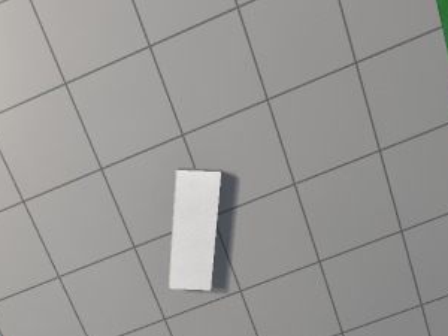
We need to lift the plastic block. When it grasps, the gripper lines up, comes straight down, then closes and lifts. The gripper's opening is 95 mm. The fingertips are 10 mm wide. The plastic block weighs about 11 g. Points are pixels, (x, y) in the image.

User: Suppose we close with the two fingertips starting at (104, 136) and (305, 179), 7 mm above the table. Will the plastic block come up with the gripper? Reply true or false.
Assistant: false
